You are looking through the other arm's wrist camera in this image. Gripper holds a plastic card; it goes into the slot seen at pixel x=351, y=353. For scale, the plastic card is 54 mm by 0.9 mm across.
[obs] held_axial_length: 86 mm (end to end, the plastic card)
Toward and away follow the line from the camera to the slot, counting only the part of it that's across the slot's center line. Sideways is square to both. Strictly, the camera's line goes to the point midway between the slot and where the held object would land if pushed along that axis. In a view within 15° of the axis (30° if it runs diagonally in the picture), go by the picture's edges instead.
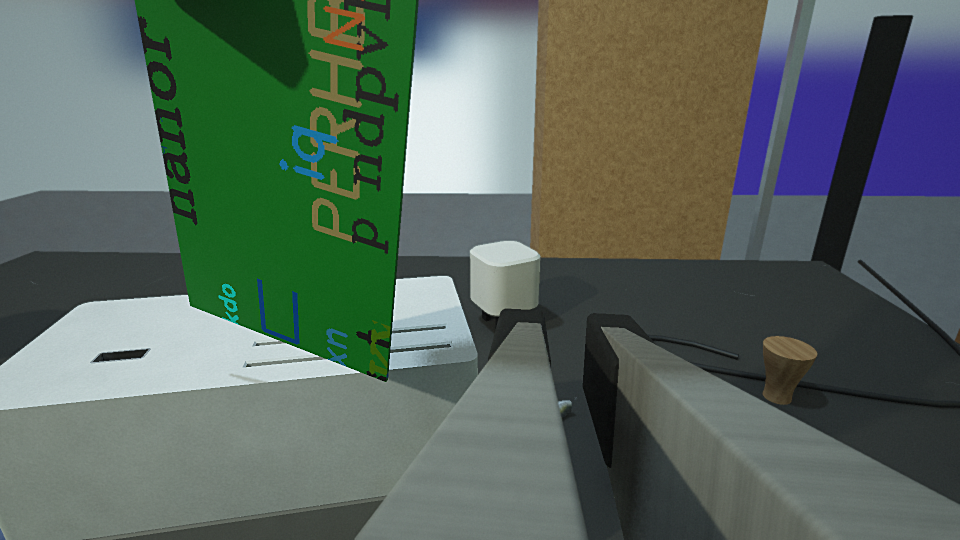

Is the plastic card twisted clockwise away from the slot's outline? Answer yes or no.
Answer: Yes
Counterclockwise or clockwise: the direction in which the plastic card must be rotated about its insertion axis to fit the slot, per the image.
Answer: counterclockwise
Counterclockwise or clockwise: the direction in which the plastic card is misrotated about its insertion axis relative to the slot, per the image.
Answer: clockwise
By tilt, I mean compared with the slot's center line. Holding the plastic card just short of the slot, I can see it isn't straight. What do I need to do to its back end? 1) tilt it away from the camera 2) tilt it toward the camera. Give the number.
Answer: 1
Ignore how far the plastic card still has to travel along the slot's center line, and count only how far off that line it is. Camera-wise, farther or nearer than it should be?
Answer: Nearer
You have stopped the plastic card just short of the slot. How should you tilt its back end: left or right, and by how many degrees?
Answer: Left, 5°
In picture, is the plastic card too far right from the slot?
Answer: No
